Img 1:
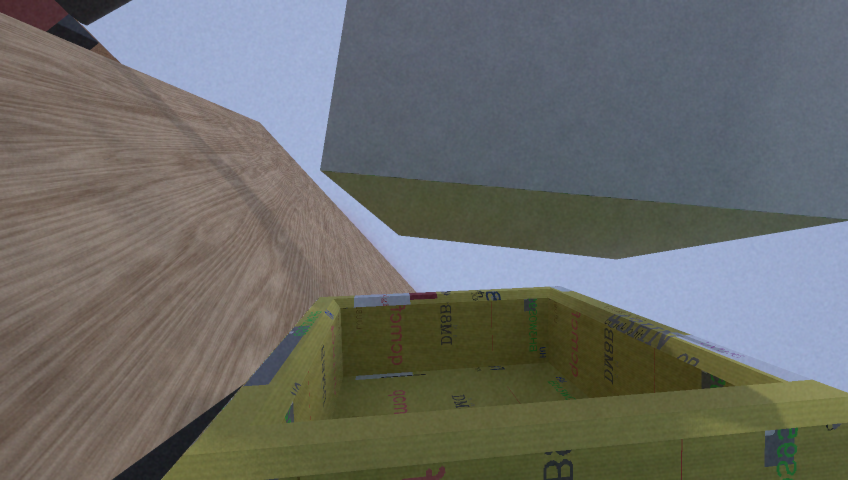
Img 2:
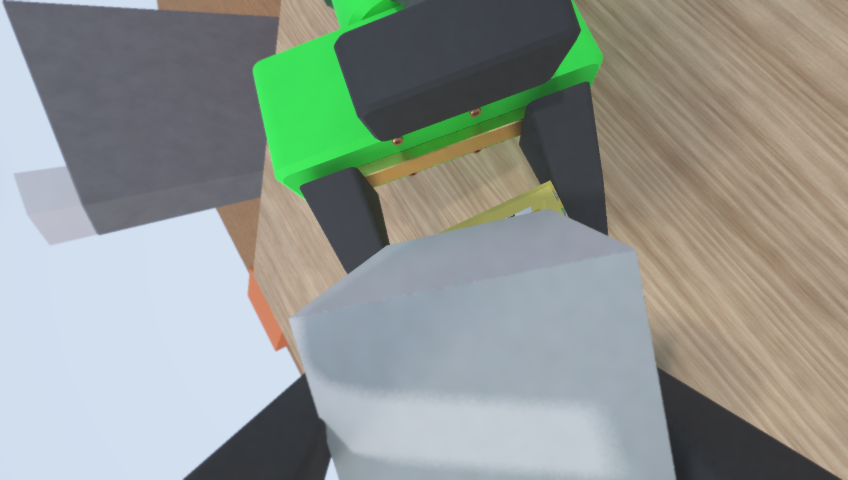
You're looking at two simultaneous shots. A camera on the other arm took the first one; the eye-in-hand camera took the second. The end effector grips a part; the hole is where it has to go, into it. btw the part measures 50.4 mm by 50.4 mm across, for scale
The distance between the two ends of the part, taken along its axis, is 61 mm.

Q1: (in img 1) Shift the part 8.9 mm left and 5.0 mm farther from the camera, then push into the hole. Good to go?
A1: Not yet. Tilt the part's rear end 6 deg left and 11 deg closer to the camera, pivoting on its leading end. Twist it 12 deg counterclockwise, as seen from its rear end. Then make that move, and guide it straight in.

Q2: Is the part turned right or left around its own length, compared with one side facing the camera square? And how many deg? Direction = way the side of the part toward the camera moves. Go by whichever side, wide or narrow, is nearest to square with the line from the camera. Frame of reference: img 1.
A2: 9 deg right

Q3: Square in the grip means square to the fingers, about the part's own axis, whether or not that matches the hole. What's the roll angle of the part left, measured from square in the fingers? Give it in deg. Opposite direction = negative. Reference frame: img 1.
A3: -14

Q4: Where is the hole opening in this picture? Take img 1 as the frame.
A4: [472, 324]

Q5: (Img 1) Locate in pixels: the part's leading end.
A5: [522, 231]

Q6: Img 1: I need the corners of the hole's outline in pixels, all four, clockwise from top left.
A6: [340, 300], [547, 290], [750, 376], [276, 413]

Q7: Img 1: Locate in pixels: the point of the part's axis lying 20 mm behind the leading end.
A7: [533, 117]

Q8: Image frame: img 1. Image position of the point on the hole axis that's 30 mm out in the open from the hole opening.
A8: [469, 162]

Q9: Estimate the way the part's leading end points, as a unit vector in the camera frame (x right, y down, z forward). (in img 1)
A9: [-0.12, 0.99, -0.11]

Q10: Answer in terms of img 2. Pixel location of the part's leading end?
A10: [483, 305]

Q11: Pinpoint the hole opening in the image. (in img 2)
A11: [505, 308]

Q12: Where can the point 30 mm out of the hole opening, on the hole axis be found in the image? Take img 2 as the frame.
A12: [521, 325]

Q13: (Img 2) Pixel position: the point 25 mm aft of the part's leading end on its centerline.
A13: [483, 340]

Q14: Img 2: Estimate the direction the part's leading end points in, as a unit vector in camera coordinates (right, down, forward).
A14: [0.15, -0.17, 0.97]

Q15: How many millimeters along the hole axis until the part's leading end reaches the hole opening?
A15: 17.4 mm

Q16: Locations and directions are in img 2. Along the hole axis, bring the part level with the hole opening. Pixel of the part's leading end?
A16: [478, 298]

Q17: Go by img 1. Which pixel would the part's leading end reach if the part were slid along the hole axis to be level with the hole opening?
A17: [523, 334]

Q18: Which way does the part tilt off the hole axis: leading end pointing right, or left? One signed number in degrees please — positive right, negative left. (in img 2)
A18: 5

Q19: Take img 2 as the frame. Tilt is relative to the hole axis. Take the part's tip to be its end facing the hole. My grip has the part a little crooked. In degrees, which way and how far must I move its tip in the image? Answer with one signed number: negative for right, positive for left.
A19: 5°
